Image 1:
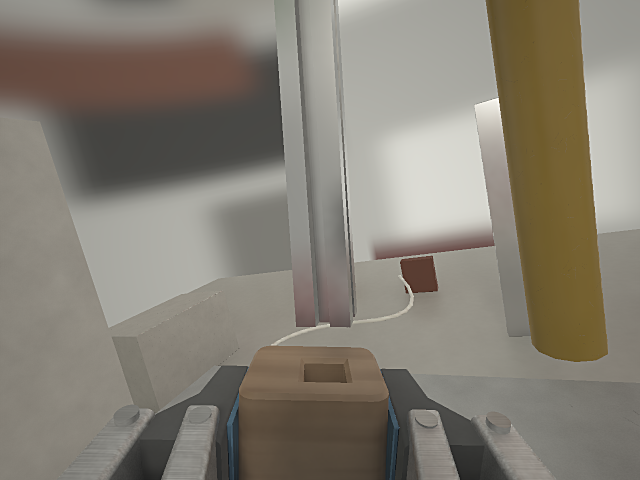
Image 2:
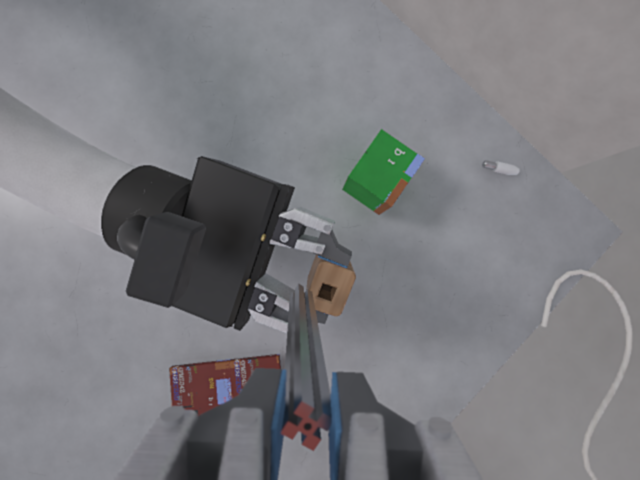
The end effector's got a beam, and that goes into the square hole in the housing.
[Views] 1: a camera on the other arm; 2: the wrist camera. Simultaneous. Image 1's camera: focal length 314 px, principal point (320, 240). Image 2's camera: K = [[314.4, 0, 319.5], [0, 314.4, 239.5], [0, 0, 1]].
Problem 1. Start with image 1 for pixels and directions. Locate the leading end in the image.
(328, 318)
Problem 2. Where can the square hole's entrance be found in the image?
(324, 369)
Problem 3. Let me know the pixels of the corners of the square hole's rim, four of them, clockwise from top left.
(304, 359), (343, 360), (347, 380), (303, 379)
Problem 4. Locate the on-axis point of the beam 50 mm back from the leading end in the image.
(311, 56)
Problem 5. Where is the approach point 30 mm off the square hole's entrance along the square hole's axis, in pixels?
(327, 251)
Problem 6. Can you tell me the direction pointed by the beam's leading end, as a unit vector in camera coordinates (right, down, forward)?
[0.06, 1.00, 0.03]
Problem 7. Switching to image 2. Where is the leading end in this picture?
(301, 294)
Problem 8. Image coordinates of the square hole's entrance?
(327, 292)
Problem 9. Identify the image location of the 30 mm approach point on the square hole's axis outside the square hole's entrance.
(328, 311)
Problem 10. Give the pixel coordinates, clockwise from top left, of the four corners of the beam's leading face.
(298, 283), (312, 291), (303, 305), (289, 296)
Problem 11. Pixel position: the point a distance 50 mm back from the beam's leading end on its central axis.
(302, 326)
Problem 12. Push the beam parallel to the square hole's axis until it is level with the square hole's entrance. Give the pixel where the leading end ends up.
(302, 284)
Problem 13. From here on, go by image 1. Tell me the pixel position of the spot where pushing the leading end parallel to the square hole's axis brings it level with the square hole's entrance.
(325, 412)
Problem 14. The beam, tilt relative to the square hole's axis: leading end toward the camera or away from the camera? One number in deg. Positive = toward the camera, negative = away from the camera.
2.3
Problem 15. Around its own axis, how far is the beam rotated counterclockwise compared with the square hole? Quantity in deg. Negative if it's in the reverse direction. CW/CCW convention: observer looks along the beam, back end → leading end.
-13.3
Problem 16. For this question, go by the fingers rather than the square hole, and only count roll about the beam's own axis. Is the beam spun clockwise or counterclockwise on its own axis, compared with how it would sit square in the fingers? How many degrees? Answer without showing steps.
Clockwise, 30.4°
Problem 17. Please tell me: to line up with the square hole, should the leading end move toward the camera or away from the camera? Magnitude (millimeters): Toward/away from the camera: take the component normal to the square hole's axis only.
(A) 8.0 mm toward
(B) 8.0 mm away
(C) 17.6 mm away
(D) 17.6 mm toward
C
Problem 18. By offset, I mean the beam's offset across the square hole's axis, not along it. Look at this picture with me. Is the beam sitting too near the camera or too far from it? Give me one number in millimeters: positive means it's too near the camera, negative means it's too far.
+17.6 mm
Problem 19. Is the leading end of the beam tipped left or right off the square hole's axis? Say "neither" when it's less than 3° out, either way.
Right
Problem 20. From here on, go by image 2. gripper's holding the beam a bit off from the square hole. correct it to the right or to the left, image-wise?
to the right
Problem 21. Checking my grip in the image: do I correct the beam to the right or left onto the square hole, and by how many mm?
Right, 16.7 mm
